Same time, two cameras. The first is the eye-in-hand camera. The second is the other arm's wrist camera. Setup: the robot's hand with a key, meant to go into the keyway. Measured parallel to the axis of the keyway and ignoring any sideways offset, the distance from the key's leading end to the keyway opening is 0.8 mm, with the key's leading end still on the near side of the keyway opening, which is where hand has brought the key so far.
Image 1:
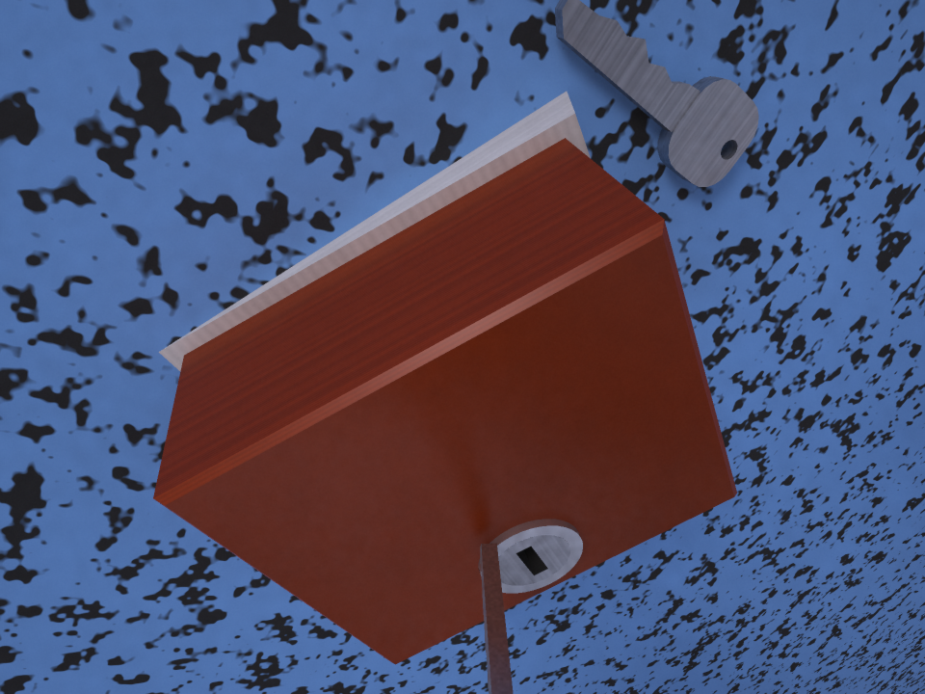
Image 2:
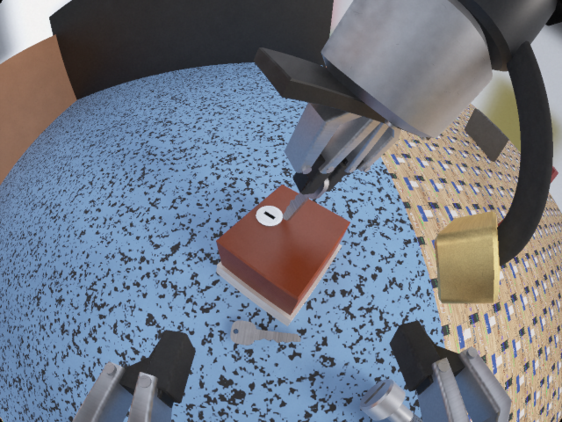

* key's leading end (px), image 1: (487, 552)
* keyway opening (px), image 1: (532, 561)
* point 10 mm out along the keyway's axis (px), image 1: (551, 610)
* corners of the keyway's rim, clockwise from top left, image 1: (515, 553), (531, 545), (548, 568), (533, 575)
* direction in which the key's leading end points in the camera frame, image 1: [-0.02, -0.37, 0.93]
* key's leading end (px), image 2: (284, 217)
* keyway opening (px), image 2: (269, 215)
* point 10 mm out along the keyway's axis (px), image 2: (270, 206)
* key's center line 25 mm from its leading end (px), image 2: (300, 198)
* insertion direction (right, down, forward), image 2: [-0.10, 0.68, 0.73]
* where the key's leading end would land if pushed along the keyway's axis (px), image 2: (284, 217)
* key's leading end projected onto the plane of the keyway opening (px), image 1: (486, 549)

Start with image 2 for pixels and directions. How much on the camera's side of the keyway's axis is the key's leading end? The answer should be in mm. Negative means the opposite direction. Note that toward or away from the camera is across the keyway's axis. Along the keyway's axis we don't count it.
0.6

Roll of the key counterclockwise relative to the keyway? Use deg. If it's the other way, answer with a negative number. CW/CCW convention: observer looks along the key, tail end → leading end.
-27

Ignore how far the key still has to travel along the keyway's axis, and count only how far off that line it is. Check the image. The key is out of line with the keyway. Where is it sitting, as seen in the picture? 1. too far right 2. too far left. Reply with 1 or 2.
1

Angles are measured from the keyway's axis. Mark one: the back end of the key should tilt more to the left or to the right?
left

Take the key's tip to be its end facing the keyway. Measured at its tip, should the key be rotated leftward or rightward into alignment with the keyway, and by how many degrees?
Rightward, 19°

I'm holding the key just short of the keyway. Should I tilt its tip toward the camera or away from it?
Toward the camera.

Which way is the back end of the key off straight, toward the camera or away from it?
Toward the camera, by 6°.

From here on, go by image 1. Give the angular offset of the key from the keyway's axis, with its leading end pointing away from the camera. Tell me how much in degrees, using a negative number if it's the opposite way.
18

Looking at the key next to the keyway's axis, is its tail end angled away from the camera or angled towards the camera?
towards
